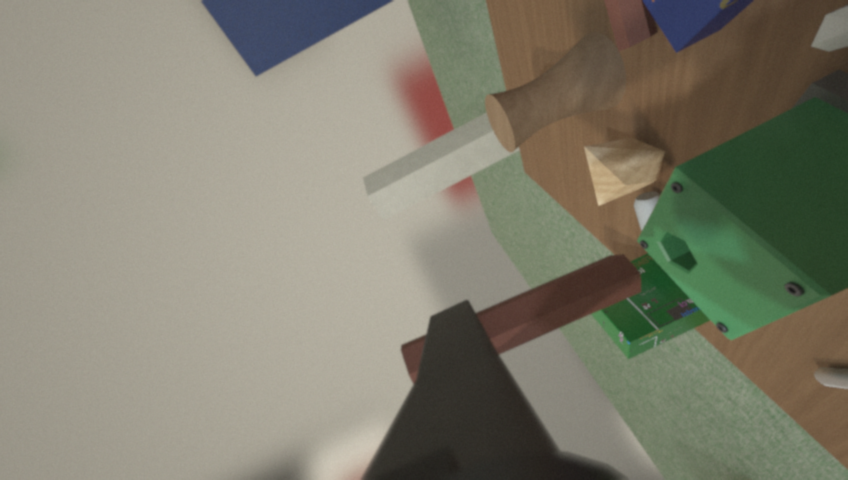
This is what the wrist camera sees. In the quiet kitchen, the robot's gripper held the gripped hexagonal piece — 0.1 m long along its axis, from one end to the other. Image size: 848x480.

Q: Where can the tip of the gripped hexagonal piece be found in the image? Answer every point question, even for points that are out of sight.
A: [624, 272]
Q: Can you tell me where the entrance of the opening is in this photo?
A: [675, 252]
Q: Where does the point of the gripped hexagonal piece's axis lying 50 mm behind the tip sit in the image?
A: [519, 318]
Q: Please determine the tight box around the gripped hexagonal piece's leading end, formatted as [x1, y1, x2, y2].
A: [610, 254, 641, 291]
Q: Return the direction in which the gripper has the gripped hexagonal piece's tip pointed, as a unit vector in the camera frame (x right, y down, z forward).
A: [0.92, -0.37, 0.08]
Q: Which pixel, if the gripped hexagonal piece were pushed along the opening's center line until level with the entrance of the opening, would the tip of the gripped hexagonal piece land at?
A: [683, 244]
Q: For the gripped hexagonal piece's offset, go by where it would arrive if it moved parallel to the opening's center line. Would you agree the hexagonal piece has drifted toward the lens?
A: Yes
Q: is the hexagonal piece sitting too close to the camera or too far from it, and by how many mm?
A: too close to the camera, 8 mm
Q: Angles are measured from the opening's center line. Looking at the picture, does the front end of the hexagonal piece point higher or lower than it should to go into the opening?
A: lower
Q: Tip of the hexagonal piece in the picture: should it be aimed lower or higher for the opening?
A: higher
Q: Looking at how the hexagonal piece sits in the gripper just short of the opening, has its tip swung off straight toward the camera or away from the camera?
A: Its tip has swung 8° away from the camera.
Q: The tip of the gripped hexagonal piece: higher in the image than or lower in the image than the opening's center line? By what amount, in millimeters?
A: higher, 2 mm
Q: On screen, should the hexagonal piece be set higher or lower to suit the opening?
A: lower
